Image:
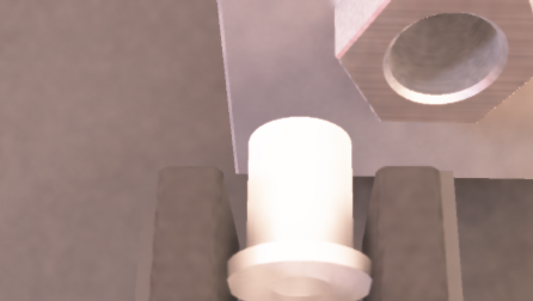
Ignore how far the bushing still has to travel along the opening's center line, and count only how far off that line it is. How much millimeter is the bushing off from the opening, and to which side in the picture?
17 mm to the left

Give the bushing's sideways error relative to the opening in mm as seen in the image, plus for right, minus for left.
-17 mm

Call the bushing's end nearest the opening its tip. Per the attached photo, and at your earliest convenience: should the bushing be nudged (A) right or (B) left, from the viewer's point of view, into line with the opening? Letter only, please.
A

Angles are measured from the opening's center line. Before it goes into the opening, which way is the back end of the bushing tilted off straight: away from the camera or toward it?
The back end is tilted 8° away from the camera.
